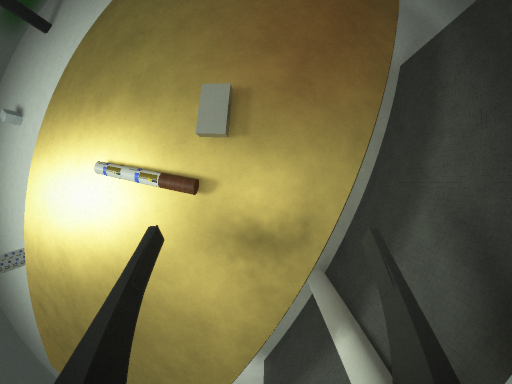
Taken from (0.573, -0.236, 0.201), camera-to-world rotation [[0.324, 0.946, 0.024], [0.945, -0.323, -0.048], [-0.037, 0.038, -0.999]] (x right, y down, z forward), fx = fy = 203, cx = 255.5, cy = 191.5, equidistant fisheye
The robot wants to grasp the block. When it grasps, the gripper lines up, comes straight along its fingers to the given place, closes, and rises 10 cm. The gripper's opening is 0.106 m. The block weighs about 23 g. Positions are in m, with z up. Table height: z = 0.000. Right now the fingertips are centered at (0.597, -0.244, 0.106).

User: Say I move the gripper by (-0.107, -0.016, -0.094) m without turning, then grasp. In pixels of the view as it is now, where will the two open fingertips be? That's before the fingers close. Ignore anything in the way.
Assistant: (165, 117) and (266, 111)

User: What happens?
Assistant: It's held firmly, and lifts cleanly.

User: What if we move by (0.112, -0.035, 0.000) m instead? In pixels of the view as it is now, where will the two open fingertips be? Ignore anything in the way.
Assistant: (193, 377) and (335, 378)

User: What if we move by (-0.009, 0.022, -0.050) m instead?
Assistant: (215, 197) and (355, 197)

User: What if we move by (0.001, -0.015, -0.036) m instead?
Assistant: (168, 227) and (321, 231)

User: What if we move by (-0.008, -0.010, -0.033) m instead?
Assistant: (168, 215) and (326, 217)

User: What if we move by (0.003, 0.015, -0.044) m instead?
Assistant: (209, 216) and (354, 217)

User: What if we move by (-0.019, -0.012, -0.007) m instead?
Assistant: (140, 203) and (331, 206)

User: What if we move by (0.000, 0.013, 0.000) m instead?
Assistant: (181, 226) and (384, 225)

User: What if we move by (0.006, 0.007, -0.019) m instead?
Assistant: (188, 232) and (362, 232)
